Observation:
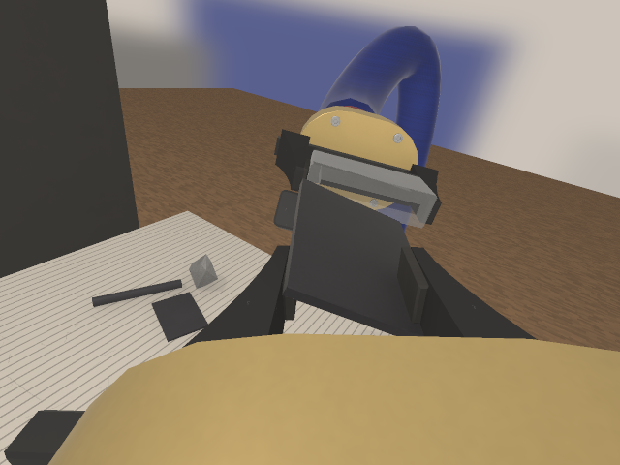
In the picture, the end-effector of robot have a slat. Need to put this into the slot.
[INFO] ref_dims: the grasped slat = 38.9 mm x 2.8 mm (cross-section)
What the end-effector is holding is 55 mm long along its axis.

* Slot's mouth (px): (369, 197)
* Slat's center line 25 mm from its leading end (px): (357, 243)
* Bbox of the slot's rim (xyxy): [318, 179, 420, 214]
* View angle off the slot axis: 22°
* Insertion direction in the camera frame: [0.03, -0.47, 0.88]
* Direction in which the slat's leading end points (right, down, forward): [0.03, -0.55, 0.84]
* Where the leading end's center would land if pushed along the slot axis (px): (349, 192)
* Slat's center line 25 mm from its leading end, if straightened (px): (358, 236)
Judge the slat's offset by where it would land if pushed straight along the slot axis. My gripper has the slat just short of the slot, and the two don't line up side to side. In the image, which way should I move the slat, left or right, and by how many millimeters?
Right, 7.0 mm
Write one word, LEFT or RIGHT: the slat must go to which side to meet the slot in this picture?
RIGHT
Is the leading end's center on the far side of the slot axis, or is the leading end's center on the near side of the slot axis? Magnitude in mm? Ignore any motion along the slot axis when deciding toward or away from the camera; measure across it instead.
Near side, 4.6 mm
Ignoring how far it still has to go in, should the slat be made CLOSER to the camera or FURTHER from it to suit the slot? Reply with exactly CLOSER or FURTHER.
FURTHER
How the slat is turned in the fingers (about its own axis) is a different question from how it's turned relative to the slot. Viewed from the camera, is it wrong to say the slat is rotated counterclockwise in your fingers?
Yes
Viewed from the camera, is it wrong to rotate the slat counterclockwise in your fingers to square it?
No
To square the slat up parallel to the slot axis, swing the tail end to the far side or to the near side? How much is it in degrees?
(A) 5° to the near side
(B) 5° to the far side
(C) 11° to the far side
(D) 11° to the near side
A
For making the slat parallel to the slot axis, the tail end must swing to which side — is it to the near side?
Yes
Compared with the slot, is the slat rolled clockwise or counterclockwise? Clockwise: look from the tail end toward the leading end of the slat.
Clockwise
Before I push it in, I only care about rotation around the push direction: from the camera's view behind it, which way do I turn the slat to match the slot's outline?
Counterclockwise
